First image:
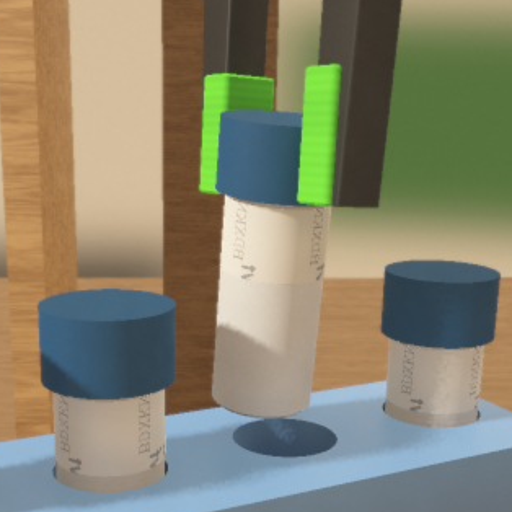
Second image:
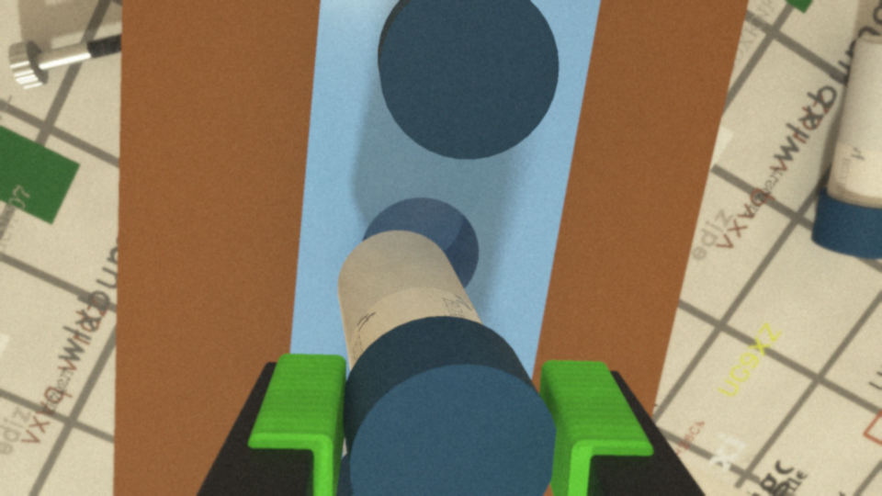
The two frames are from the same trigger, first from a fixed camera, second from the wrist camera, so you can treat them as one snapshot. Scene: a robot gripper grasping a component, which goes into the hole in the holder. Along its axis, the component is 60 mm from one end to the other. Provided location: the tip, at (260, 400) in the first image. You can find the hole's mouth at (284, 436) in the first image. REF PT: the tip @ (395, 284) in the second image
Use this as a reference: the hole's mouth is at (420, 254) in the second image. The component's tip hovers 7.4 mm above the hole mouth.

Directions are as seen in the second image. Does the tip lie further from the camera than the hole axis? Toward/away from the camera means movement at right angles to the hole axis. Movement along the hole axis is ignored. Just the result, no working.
Yes
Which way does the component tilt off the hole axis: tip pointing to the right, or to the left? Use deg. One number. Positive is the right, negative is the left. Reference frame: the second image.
-4.8
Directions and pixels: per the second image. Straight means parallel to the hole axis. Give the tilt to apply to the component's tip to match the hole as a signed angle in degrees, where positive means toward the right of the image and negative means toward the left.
+4.8°
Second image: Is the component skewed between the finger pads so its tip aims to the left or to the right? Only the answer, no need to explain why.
Left
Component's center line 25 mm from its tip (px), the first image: (270, 290)
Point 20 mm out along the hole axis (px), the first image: (287, 348)
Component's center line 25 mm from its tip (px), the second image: (414, 340)
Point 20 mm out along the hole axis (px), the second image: (427, 294)
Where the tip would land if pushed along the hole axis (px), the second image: (393, 269)
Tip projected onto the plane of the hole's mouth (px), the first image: (259, 432)
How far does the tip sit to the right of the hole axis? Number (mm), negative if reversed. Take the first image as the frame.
-5.5
